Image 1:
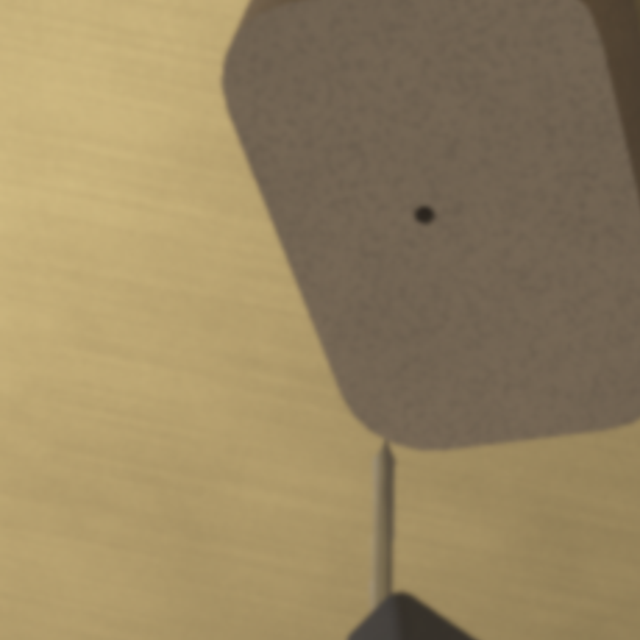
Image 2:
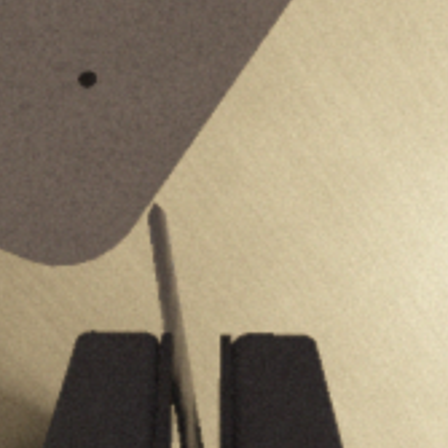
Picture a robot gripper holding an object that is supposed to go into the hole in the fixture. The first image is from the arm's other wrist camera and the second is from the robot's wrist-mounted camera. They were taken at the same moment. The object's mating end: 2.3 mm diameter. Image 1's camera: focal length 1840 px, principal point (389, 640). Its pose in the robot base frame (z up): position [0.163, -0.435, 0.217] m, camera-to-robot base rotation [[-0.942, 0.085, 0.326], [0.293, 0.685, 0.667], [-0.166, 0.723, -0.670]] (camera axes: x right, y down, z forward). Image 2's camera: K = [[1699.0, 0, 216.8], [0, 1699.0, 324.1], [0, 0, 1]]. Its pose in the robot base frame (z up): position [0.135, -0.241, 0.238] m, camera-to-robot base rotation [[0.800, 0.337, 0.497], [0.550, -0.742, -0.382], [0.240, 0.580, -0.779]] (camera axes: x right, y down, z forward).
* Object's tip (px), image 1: (385, 441)
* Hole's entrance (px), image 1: (424, 215)
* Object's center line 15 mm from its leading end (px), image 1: (383, 528)
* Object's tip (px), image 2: (154, 203)
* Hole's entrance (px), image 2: (87, 79)
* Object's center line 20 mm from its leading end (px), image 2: (167, 285)
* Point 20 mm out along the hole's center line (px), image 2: (115, 149)
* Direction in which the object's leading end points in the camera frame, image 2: [-0.10, -0.52, 0.85]
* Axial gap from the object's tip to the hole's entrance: 39.2 mm
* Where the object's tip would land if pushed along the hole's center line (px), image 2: (95, 57)
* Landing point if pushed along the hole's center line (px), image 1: (438, 237)
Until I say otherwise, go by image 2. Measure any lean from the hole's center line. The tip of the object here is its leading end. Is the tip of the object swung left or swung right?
It's swung right.
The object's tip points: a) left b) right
b
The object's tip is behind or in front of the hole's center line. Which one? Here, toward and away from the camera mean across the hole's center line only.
In front
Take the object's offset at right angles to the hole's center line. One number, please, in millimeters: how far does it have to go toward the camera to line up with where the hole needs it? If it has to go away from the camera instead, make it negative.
-2.7 mm
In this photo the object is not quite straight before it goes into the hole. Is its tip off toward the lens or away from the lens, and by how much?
Away from the lens, 7.0°
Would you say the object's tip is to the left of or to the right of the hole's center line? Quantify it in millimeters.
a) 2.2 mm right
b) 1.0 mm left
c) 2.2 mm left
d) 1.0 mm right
a
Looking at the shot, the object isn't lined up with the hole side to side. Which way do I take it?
Left
